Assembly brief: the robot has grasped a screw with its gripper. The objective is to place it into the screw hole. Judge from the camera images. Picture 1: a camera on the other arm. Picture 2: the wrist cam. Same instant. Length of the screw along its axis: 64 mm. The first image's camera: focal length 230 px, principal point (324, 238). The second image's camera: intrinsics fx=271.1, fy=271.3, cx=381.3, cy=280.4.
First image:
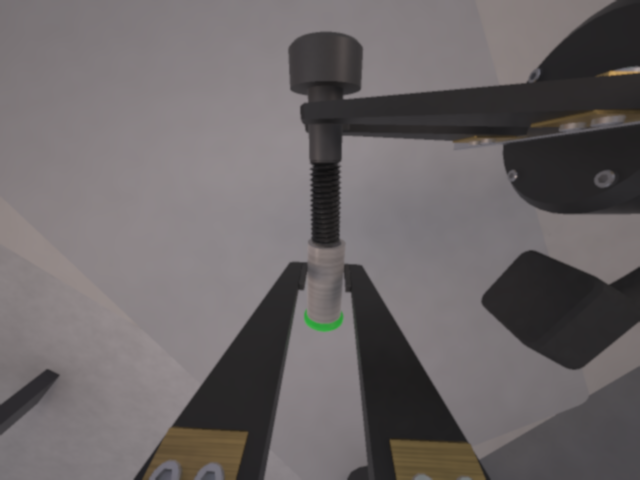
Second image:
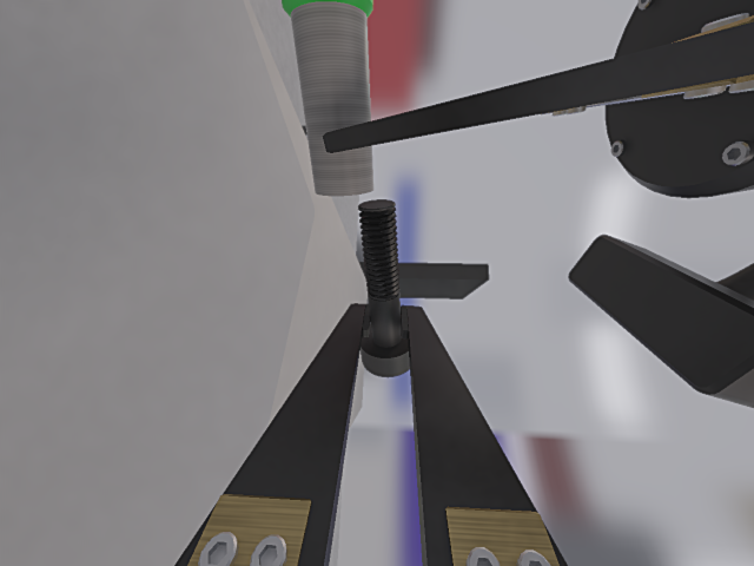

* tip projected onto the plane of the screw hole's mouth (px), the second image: (376, 189)
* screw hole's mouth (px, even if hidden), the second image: (344, 190)
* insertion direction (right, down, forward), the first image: [-0.04, 0.94, 0.34]
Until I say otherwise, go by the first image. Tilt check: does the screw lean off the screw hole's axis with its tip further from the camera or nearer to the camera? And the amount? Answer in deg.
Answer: 2° further
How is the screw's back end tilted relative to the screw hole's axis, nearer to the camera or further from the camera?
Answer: nearer
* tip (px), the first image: (325, 240)
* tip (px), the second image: (376, 203)
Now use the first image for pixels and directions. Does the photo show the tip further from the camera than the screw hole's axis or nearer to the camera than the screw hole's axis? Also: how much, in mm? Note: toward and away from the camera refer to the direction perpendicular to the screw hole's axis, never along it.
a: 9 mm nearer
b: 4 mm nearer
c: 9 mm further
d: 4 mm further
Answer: a
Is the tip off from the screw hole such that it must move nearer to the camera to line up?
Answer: no
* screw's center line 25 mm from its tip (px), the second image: (382, 276)
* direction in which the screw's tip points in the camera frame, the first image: [0.00, 0.93, 0.38]
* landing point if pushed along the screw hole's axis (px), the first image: (325, 250)
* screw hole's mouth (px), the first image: (326, 242)
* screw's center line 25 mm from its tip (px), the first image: (325, 178)
